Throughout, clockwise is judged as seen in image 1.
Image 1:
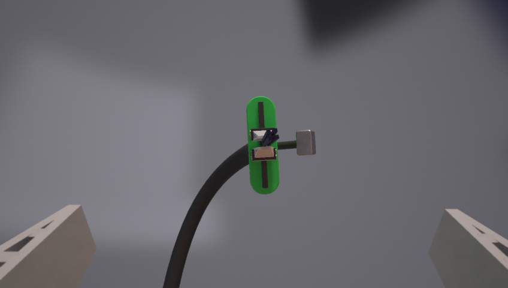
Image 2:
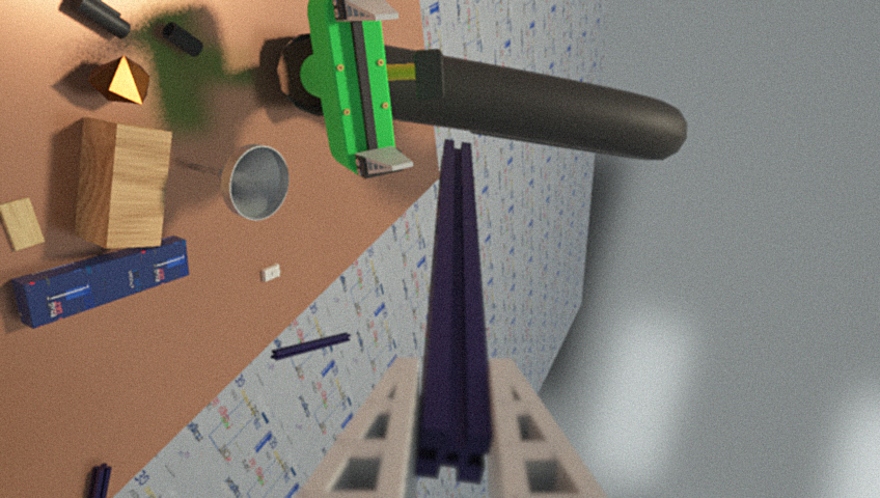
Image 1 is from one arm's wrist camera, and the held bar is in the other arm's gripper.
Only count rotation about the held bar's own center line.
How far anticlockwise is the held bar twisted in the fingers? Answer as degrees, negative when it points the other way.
9

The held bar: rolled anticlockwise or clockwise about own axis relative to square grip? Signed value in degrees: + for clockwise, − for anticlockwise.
-9
